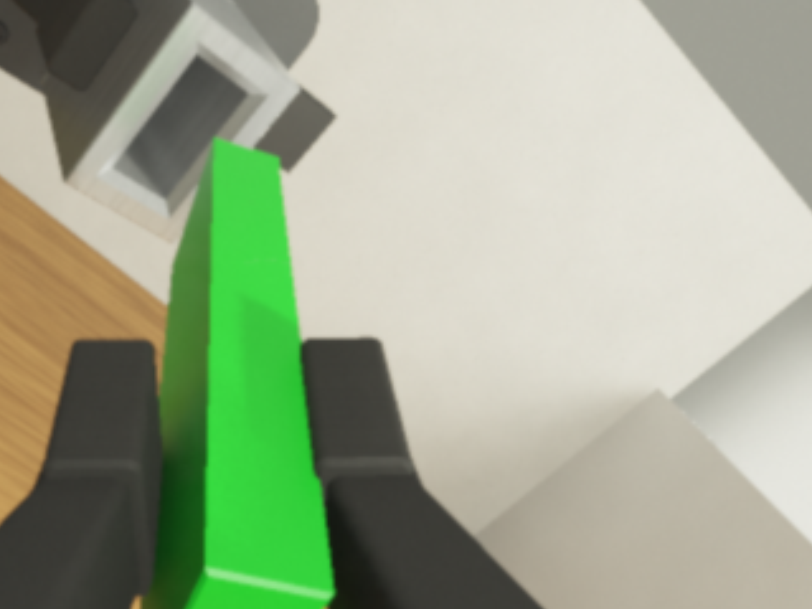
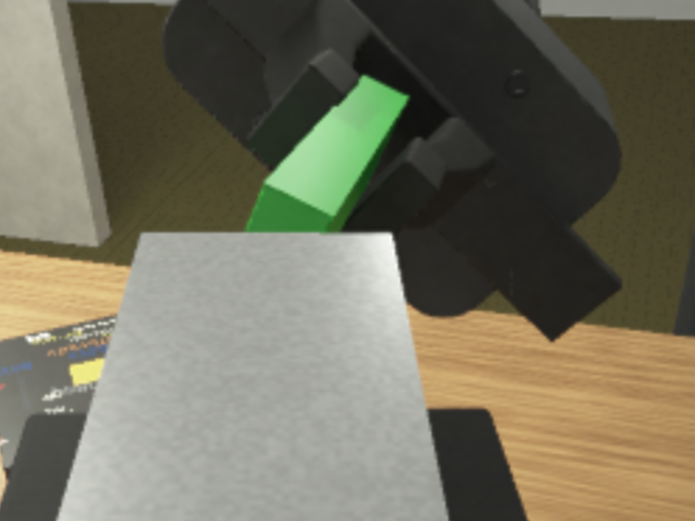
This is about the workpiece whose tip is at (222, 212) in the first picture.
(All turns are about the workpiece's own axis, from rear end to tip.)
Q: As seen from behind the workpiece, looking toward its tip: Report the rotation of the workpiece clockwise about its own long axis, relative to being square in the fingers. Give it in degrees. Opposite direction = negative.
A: 19
